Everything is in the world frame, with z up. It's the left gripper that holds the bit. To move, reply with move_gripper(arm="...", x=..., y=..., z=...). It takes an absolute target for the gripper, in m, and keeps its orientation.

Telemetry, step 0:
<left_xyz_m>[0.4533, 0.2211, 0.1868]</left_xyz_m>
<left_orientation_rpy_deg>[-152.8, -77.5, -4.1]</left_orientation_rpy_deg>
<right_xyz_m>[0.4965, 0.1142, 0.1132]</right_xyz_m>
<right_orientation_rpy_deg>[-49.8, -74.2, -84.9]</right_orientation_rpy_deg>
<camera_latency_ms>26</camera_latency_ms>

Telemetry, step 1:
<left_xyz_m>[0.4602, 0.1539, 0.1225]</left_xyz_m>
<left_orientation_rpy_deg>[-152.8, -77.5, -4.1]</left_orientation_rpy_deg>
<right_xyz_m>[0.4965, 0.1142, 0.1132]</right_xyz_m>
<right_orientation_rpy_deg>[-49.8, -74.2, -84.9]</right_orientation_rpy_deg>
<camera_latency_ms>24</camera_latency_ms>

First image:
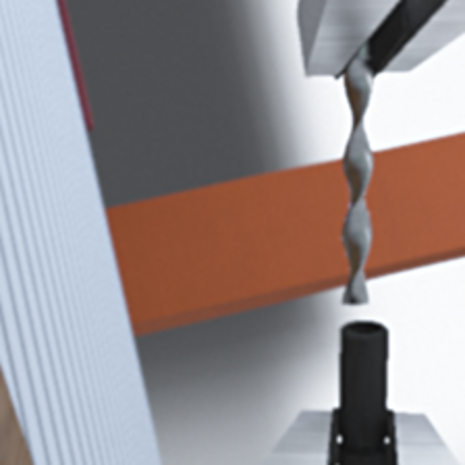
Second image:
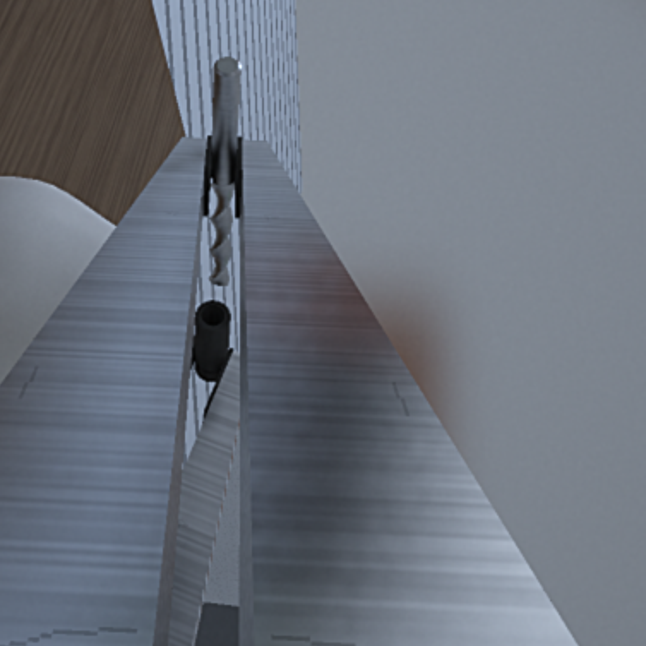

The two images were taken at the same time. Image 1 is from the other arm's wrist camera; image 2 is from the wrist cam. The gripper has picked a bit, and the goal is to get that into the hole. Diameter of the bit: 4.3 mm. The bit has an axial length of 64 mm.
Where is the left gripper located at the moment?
[0.4602, 0.1539, 0.1225]

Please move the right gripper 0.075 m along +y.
move_gripper(arm="right", x=0.4965, y=0.1892, z=0.1132)

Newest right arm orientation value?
[-49.8, -74.2, -84.9]
